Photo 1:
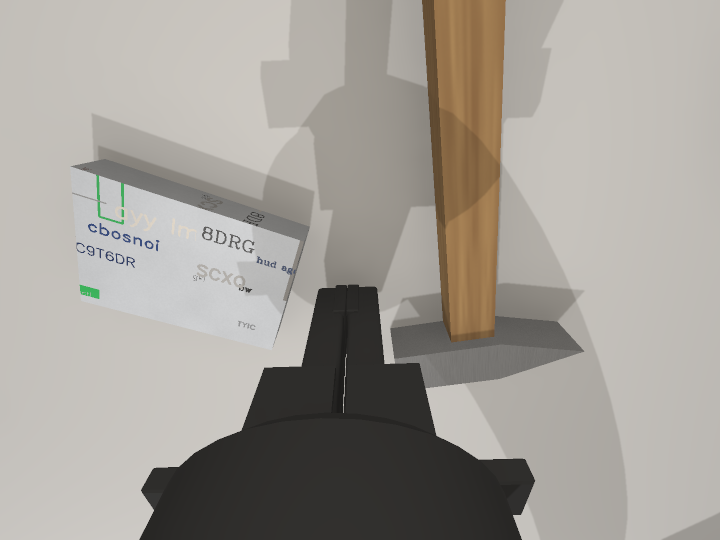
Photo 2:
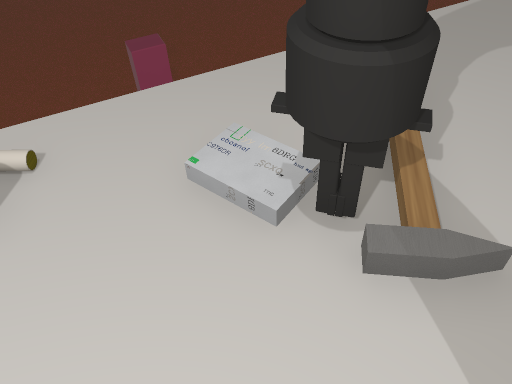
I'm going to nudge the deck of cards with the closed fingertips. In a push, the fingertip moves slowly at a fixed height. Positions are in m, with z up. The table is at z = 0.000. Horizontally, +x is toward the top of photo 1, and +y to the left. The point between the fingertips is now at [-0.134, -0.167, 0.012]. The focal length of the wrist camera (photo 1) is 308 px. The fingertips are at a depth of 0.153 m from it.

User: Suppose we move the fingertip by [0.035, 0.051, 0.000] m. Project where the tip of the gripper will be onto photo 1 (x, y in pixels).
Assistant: [232, 240]

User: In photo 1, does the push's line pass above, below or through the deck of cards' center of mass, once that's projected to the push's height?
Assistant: Above it

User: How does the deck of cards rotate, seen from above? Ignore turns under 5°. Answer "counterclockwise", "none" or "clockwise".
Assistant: counterclockwise

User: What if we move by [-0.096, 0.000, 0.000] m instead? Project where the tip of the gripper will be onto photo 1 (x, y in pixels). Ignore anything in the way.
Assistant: [351, 428]

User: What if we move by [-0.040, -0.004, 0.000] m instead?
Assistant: [356, 364]

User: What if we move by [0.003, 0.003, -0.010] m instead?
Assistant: [342, 289]
